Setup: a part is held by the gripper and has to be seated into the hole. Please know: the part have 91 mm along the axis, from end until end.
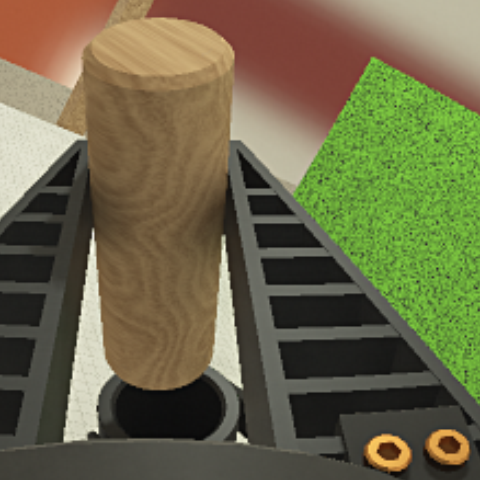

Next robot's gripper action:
Tilt the part's rear end 7° away from the viewer, pivoting on its leading end. Shift the part 3 mm to the right and 3 mm toward the viewer. Then guide it straight in.

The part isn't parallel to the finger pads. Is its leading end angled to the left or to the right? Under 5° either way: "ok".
ok

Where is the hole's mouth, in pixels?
[168, 404]

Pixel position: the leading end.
[158, 350]

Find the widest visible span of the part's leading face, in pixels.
95

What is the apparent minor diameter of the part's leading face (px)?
72

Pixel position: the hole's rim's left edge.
[115, 402]

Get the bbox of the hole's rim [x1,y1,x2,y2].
[115, 367, 222, 444]

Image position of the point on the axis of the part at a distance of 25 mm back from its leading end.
[158, 287]

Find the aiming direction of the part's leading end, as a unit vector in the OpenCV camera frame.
[0.01, 0.83, 0.55]

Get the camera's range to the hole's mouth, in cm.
20.4 cm

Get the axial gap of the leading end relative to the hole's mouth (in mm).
18

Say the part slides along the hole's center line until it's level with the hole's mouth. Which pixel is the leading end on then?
[158, 395]

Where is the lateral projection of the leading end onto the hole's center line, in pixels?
[169, 359]

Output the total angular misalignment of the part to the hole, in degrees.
7
